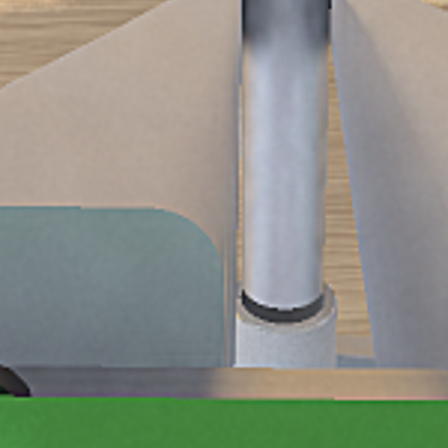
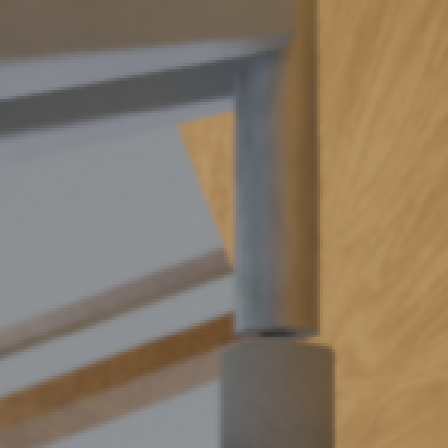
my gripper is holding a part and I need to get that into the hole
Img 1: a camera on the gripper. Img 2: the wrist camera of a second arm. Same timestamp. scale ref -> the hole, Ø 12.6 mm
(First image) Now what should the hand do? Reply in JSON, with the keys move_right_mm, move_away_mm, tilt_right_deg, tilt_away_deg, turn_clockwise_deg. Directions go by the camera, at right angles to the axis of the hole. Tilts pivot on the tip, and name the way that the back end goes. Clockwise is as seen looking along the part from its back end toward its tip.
{"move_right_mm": 0.0, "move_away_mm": 0.0, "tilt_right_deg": 0, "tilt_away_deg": 0, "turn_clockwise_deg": 0}
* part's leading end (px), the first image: [283, 283]
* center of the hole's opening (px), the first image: [282, 297]
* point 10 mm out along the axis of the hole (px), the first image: [283, 238]
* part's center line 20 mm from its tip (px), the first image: [284, 162]
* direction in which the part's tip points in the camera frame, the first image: [0.00, 0.96, 0.28]
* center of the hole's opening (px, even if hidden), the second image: [277, 350]
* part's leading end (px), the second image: [277, 334]
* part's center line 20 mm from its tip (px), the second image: [276, 196]
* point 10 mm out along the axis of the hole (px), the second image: [276, 281]
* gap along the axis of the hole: 2.4 mm
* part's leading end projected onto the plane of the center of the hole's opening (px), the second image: [277, 350]
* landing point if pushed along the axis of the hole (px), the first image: [282, 297]
